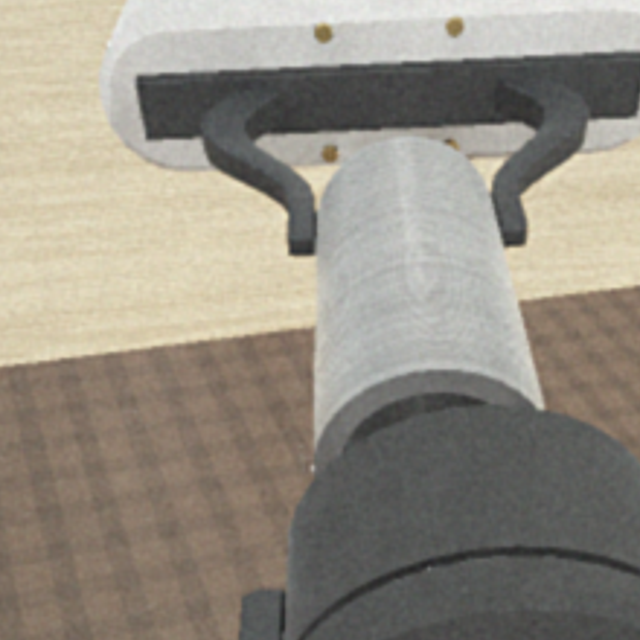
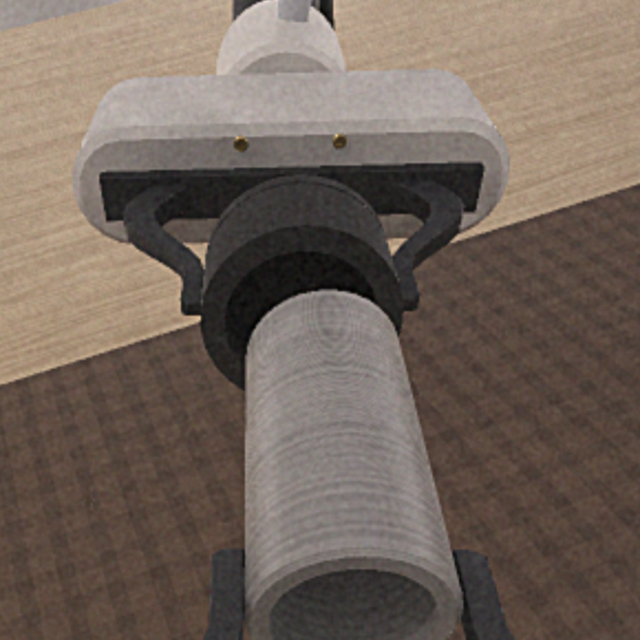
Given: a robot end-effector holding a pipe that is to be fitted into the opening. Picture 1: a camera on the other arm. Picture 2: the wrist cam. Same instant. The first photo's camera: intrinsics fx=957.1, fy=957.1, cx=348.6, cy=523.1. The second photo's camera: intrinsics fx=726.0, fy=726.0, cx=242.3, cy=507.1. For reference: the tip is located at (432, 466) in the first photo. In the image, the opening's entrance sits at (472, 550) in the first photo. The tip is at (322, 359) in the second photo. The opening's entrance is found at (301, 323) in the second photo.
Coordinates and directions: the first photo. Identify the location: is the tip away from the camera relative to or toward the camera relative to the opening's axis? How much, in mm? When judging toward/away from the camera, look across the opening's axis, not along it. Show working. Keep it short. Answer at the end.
The first photo: tip at (432, 466), opening at (472, 550)
The second photo: tip at (322, 359), opening at (301, 323)
Let g be the gap along the axis, d the offset away from the first photo's camera, and s the offset to the right in the first photo
s ≈ -4.4 mm
In the first photo it looks 14.5 mm out along the axis: 0.74 g - 0.67 d - 0.01 s = 14.5
In the second photo it looks 9.4 mm out along the axis: 0.53 g + 0.82 d - 0.22 s = 9.4
Solving: g = 18.2 mm, d = -1.5 mm
Final answer: Toward, 1.5 mm
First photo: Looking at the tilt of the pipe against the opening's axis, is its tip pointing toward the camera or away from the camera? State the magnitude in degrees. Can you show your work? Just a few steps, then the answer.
Tip at (432, 466)
50 mm back along its center line: (413, 299)
If it were straight, that would be at (413, 299)
The difference has a component of 0.0 px away from the camera
At about 4.31 px/mm, that's 0.0 / 4.31 = 0.0 mm
Its tail end leans asin(0.0 / 50) = 0° that way
Final answer: 0 deg
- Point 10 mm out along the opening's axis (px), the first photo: (465, 504)
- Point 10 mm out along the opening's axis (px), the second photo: (302, 344)
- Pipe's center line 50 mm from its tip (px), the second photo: (338, 497)
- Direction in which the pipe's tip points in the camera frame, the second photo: [0.01, -0.72, 0.69]
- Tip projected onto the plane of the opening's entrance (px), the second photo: (317, 321)
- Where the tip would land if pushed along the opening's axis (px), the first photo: (442, 547)
